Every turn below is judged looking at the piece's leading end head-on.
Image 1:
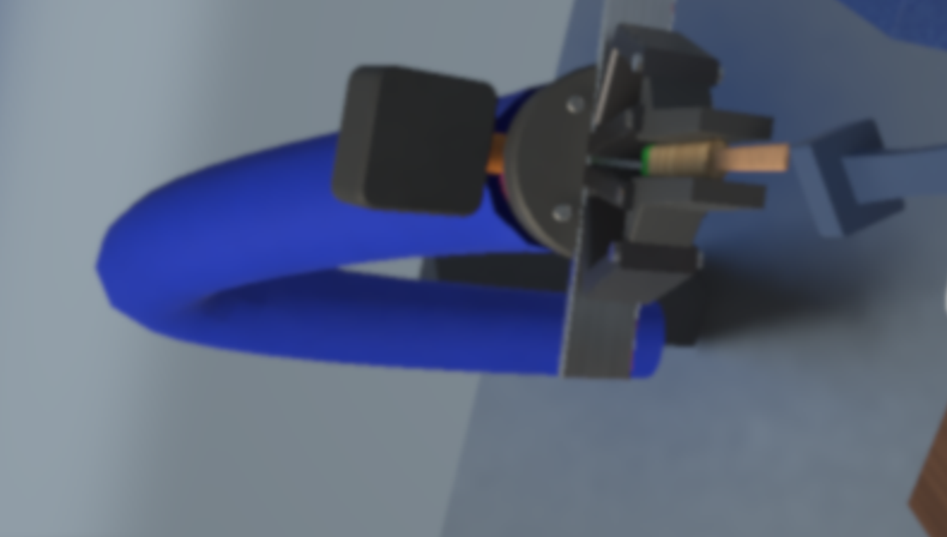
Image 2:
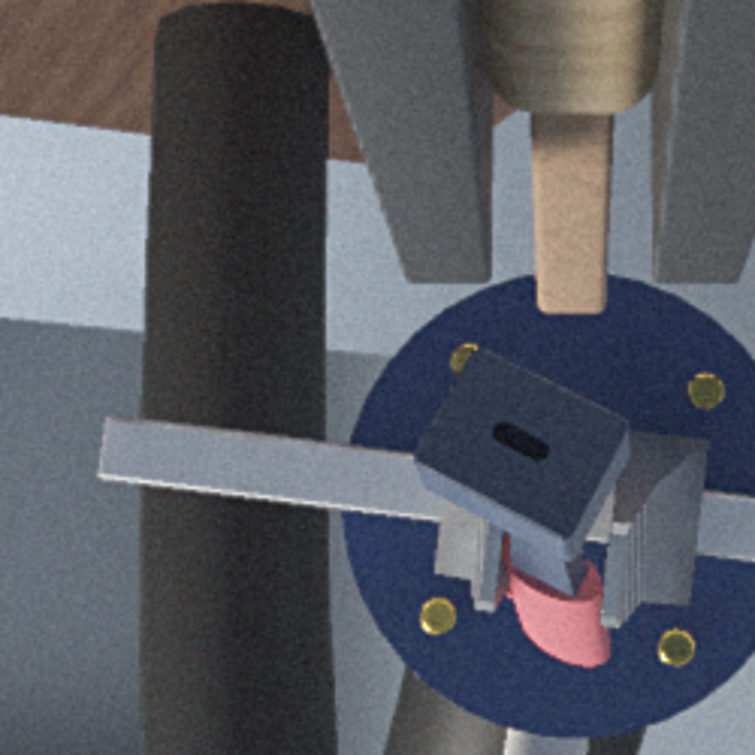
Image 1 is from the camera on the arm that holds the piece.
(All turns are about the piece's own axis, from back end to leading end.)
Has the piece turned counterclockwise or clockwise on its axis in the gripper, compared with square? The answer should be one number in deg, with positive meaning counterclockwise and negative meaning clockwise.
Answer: -21
